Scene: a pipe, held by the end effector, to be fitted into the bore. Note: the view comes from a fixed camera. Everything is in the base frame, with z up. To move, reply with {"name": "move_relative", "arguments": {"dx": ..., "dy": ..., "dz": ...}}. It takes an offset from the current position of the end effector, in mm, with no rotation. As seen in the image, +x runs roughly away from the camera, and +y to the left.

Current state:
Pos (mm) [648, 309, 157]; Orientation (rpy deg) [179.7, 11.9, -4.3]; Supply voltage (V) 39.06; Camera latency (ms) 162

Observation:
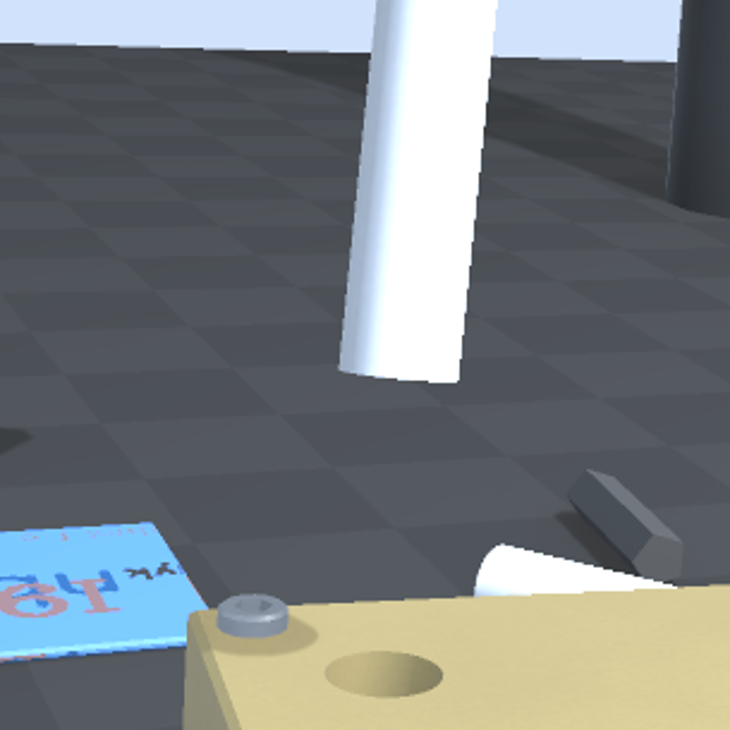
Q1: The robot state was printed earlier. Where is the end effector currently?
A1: [648, 309, 157]
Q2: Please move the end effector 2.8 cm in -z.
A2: {"name": "move_relative", "arguments": {"dx": 0, "dy": 0, "dz": -28}}
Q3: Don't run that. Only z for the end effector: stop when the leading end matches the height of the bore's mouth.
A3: {"name": "move_relative", "arguments": {"dx": 0, "dy": 0, "dz": -29}}
